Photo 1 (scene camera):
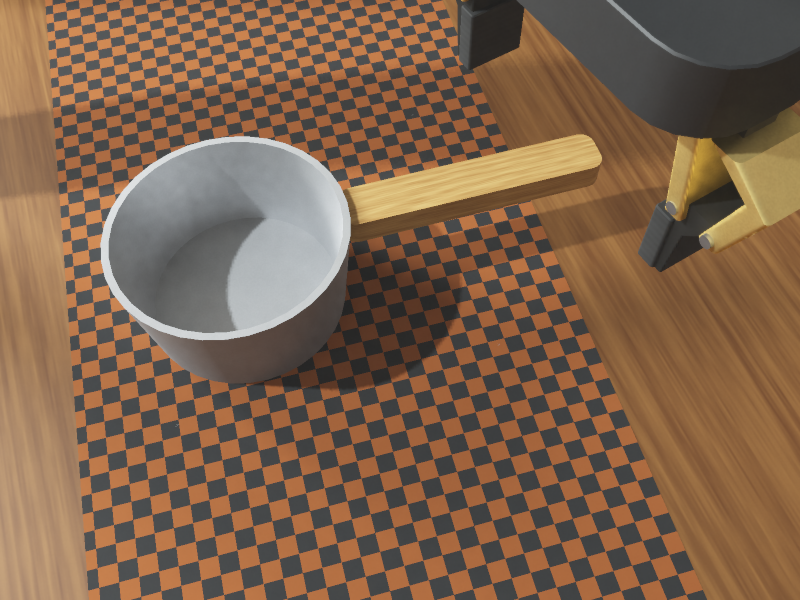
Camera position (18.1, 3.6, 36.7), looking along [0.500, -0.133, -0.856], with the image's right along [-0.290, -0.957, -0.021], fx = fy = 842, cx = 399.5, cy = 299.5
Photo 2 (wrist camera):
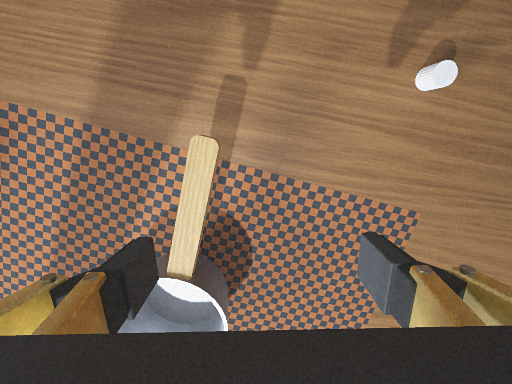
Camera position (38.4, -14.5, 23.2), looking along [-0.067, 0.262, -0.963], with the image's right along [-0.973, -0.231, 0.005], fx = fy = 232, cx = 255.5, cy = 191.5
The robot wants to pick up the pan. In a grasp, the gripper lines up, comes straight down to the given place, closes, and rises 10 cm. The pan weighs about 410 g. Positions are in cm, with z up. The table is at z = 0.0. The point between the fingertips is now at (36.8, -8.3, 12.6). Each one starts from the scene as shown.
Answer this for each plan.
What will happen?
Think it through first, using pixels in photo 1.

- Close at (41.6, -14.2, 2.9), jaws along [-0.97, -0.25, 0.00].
Open fingertips: (552, 112) and (681, 246)
Their height above the table: 2.9 cm
Way in: clear.
The fingers overlap it by 2.3 cm from their tips.
They only catch its edge, so the first finger pushes it aside.
Answer: A finger catches its edge, and pushes it aside.

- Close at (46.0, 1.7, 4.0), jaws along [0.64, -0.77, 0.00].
Open fingertips: (223, 243) and (347, 108)
Their height above the table: 4.0 cm
Way in: clear.
The fingers overlap it by 1.7 cm from their tips.
Width at the pads: 0.9 cm
Once gripped, the pads press on it about 10° from head-on.
Weight: about 410 g
Center of mass: (260, 265), 4.8 cm horizontally from the middle of where it's gripped
The pads can hold that.
Answer: It's held firmly, and lifts cleanly.

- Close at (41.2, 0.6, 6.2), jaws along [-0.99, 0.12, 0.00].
Open fingertips: (316, 130) and (345, 311)
Their height above the table: 6.2 cm
Way in: clear.
Between the pads: nothing. They close 0.5 cm short of it.
Answer: The fingers miss it, and close on air.

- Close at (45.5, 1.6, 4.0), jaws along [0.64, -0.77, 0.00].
Open fingertips: (227, 251) and (352, 114)
Their height above the table: 4.0 cm
Way in: clear.
The fingers overlap it by 1.6 cm from their tips.
Width at the pads: 0.7 cm
Once gripped, the pads press on it about 5° from head-on.
Weight: about 410 g
Center of mass: (260, 265), 4.7 cm horizontally from the middle of where it's gripped
The pads can hold that.
Answer: It's held firmly, and lifts cleanly.

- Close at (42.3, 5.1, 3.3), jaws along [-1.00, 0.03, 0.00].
Open fingertips: (223, 176) and (258, 348)
Their height above the table: 3.3 cm
Way in: a finger hits the pan at (277, 318).
Answer: A finger hits the pan on the way in.

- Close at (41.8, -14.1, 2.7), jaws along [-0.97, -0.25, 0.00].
Open fingertips: (549, 114) and (676, 246)
Their height above the table: 2.7 cm
Way in: clear.
The fingers overlap it by 2.6 cm from their tips.
They only catch its edge, so the first finger pushes it aside.
Answer: A finger catches its edge, and pushes it aside.
